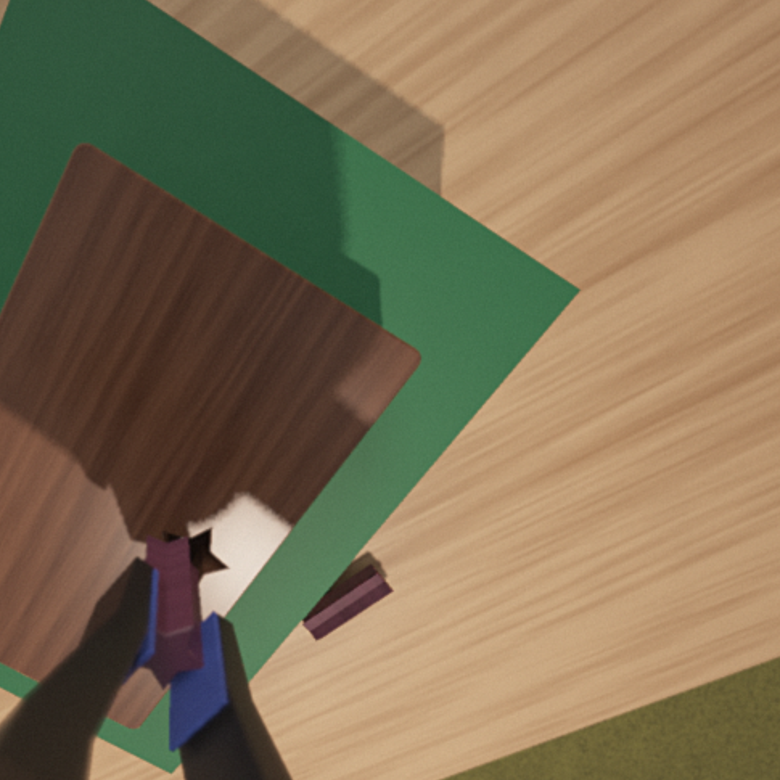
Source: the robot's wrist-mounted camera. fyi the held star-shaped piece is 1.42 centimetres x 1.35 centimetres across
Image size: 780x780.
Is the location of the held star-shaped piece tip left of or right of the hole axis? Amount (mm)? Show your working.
Leading end at [166, 559], hole at [189, 559]
Gap along the axis ≈ 6.6 mm
Pushed straight in, it lands at [166, 546]
Its miss has a component of 22.5 px left
Scale that way ≈ 4.38 px/mm
Offset = 22.5 / 4.38 = 5.1 mm
Answer: left, 5.1 mm
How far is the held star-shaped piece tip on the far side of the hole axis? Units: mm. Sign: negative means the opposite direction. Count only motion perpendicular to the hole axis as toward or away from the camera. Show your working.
Leading end at [166, 559], hole at [189, 559]
Gap along the axis ≈ 6.6 mm
Pushed straight in, it lands at [166, 546]
Its miss has a component of 13.0 px toward the camera
Scale that way ≈ 3.91 px/mm
Offset = 13.0 / 3.91 = 3.3 mm
Answer: -3.3
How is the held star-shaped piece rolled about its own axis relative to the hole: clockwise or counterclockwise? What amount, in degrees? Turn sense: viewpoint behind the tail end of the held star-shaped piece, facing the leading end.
clockwise, 7 degrees
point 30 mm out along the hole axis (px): [192, 632]
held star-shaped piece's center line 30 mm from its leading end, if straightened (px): [164, 636]
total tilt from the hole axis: 0 degrees
